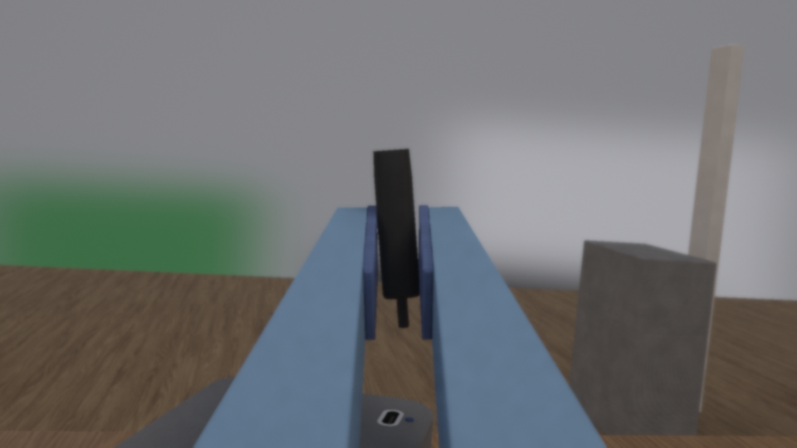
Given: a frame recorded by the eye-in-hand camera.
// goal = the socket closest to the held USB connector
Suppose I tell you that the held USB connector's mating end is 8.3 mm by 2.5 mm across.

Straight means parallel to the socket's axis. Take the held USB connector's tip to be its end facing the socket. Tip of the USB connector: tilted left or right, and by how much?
Right by 9°
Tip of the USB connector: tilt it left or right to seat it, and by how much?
Left by 9°
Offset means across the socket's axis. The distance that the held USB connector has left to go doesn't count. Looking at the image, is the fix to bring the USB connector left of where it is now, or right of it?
The fix is to bring it left.
